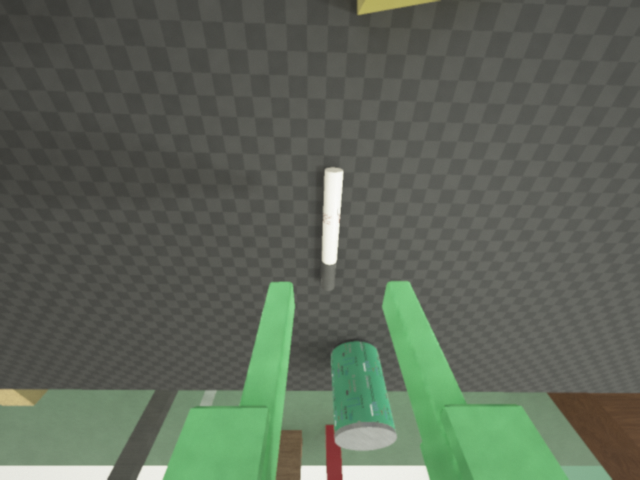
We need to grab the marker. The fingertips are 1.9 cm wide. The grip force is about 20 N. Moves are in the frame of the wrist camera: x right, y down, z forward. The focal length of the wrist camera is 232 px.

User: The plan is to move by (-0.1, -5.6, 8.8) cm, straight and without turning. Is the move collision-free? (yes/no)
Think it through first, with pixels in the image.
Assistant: Path of the gripper's tip: (338, 294) to (330, 207)
Height above the table: 13.1 cm to 2.7 cm
Nothing is in the way.
Answer: yes

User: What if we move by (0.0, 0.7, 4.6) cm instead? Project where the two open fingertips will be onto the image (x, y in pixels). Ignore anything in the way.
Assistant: (301, 289) and (366, 289)

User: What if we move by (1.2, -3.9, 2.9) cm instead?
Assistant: (317, 222) and (390, 222)

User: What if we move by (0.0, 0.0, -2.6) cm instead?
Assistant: (286, 310) and (401, 309)

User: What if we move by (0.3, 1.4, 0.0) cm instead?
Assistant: (299, 321) and (390, 321)
